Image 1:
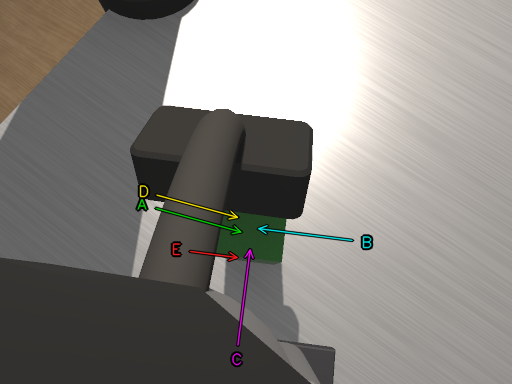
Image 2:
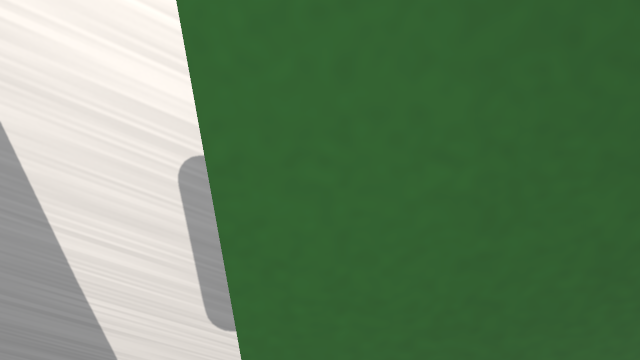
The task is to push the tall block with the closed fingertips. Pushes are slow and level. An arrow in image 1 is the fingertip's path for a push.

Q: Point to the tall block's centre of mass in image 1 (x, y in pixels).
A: (252, 230)
